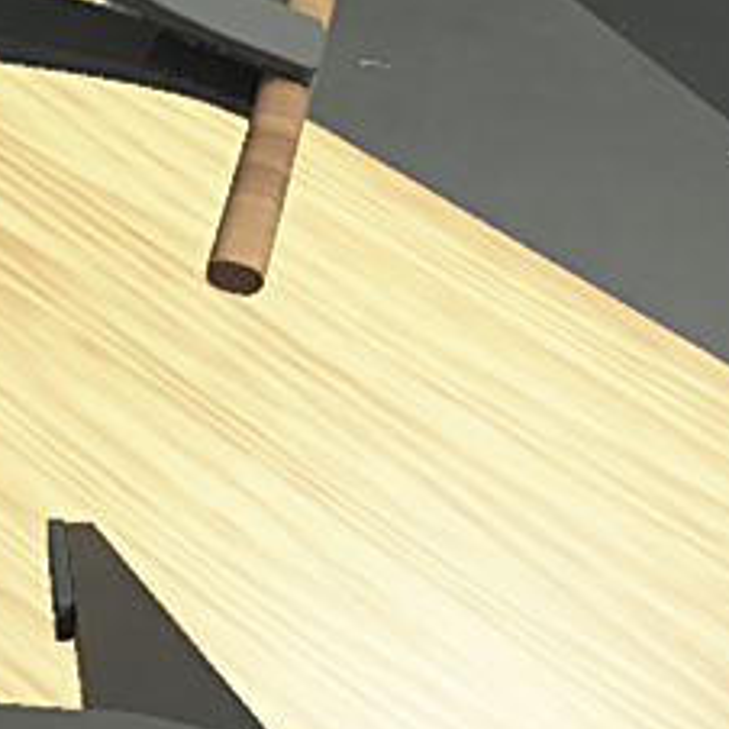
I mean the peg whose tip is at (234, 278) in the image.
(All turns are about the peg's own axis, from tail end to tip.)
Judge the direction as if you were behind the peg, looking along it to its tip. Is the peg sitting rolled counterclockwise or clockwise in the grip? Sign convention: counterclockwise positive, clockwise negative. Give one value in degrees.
-9.3
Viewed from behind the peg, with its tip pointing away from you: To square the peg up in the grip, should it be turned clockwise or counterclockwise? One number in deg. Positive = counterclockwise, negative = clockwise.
+9.3
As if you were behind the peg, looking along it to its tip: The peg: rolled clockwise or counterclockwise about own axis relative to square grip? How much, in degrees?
9.3° clockwise
